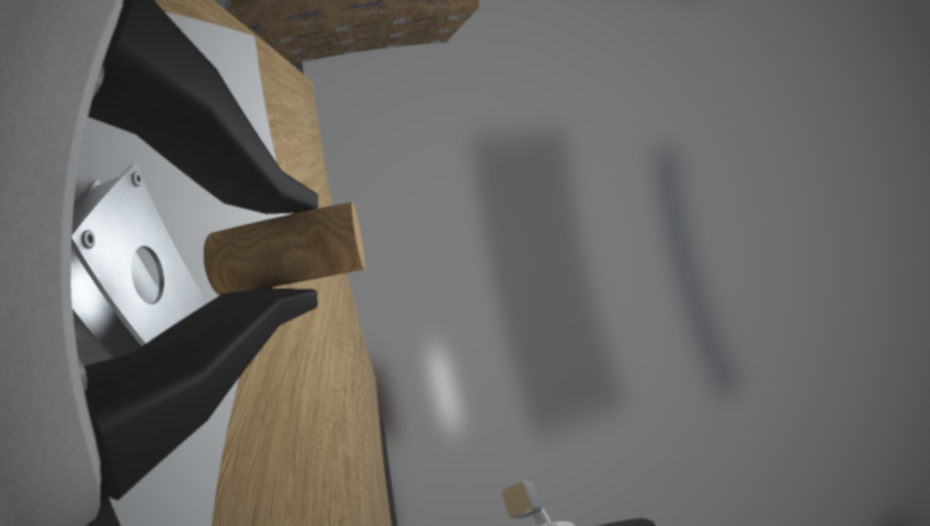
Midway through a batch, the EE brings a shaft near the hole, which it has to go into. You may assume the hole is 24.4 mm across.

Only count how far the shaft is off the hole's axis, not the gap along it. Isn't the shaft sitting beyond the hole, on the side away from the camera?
No
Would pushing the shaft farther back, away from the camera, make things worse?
No
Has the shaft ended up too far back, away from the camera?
No
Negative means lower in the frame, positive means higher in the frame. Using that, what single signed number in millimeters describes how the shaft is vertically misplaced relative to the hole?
-2 mm
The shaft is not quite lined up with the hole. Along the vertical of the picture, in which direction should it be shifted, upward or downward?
Upward
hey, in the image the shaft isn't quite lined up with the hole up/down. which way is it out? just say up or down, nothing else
down
